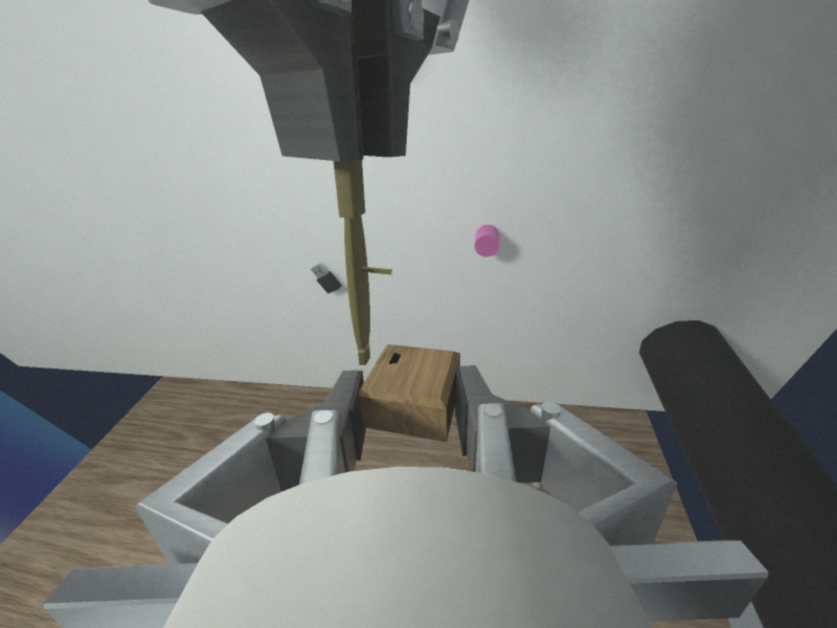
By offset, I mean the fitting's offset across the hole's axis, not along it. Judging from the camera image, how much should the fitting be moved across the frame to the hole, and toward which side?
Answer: 10.0 mm toward the right
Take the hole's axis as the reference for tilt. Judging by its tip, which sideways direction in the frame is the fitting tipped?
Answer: Left
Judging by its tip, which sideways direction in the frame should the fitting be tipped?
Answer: Right
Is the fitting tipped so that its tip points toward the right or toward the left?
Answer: Its tip points toward the left.
